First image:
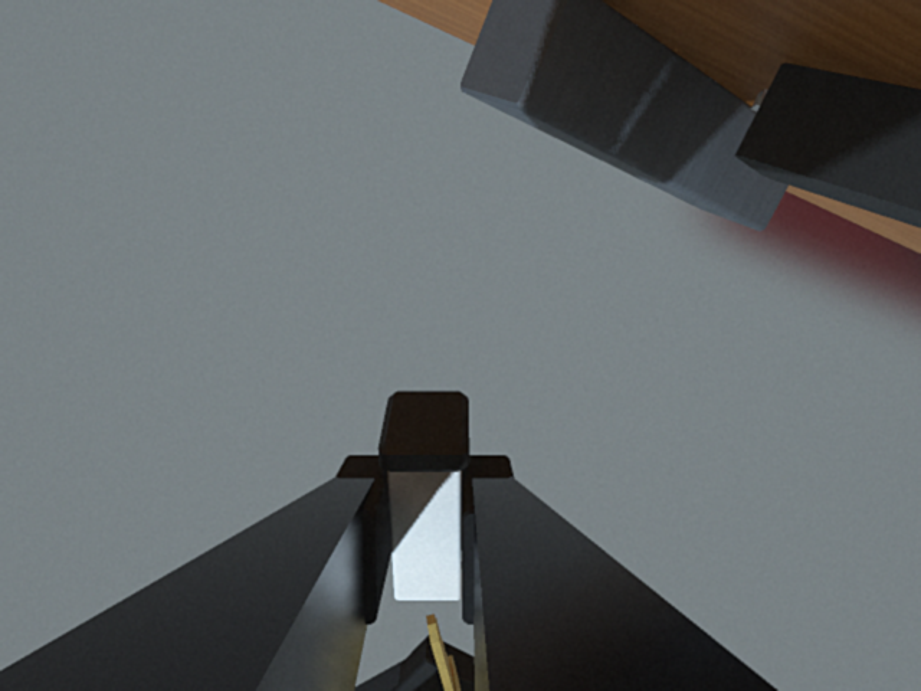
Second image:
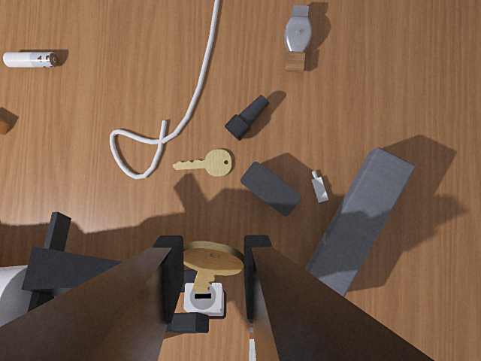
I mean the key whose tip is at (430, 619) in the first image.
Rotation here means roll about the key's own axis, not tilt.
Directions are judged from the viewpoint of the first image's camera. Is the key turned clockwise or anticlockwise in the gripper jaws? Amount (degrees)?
Anticlockwise, 9 deg
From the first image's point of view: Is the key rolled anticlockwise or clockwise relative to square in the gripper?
Anticlockwise
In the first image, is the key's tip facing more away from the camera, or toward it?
Toward
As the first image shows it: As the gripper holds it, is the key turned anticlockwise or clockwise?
Anticlockwise
